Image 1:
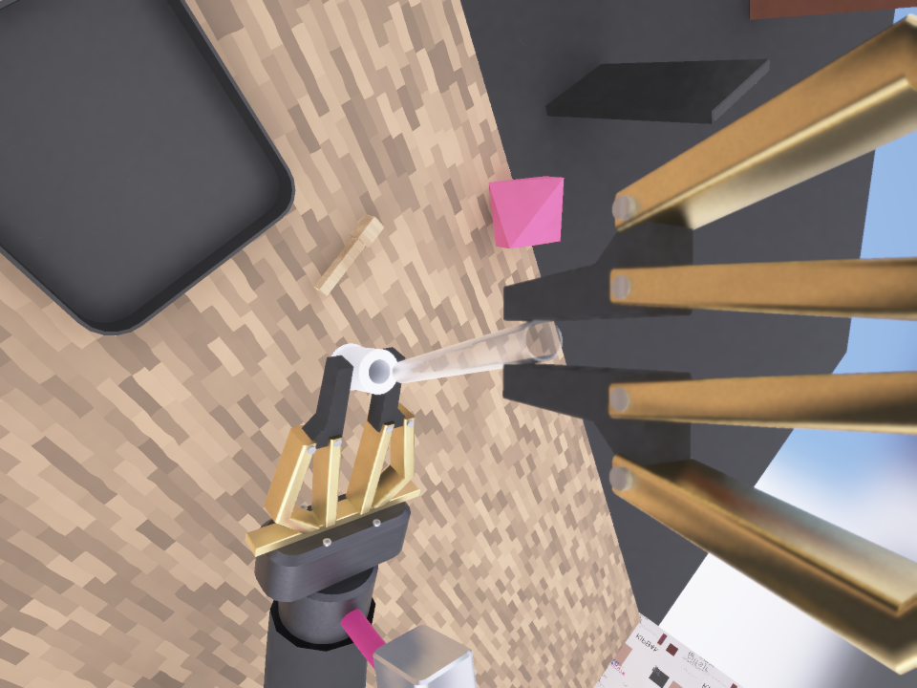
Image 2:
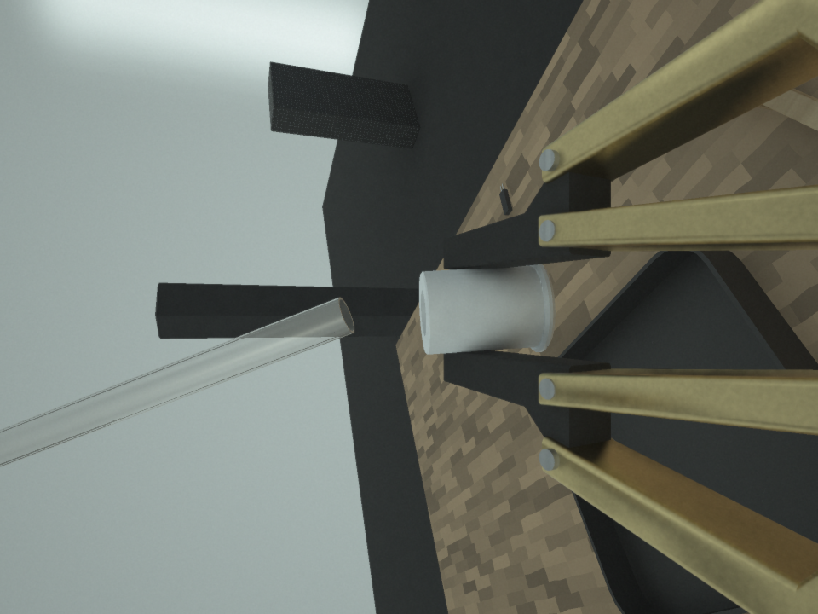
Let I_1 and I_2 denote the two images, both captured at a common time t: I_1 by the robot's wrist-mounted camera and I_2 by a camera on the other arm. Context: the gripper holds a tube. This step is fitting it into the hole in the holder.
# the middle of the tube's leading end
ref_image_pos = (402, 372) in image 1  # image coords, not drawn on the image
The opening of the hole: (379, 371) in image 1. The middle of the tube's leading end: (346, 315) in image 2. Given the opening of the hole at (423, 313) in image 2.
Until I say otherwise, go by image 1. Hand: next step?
Tilt the tube's rear end 5° toward the bottom of the picture and 20° away from the viewer, pivoting on its tip. Shift the tube 1.6 mm toward the bottom of the picture. Then push it straight in.

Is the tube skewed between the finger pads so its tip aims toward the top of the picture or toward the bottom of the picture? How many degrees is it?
6° down

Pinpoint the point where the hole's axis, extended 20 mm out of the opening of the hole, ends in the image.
(400, 375)

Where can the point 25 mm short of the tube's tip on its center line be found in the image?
(415, 369)

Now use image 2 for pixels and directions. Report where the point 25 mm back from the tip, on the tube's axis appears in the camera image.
(266, 346)

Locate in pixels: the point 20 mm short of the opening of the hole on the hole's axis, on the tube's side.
(352, 317)

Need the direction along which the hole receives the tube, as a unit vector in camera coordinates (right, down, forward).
[0.99, -0.06, 0.08]

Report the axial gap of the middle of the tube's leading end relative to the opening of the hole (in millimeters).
21.6

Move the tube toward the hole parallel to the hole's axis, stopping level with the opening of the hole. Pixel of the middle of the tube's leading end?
(422, 310)

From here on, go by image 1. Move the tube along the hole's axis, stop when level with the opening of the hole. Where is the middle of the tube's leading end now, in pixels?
(380, 368)

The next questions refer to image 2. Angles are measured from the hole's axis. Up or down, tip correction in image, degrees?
Down 17°
